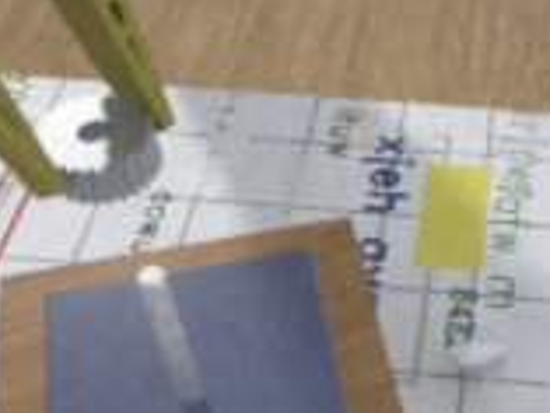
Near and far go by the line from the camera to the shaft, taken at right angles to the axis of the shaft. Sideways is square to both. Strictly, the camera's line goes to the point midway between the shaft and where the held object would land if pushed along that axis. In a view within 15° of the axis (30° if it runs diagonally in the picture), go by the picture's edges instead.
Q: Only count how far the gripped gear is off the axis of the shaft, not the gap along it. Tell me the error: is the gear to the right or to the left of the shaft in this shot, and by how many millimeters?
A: To the left, 1.7 millimeters
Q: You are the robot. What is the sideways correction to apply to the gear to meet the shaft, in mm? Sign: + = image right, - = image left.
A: +1.7 mm
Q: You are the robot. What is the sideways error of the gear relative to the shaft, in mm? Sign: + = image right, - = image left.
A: -1.7 mm
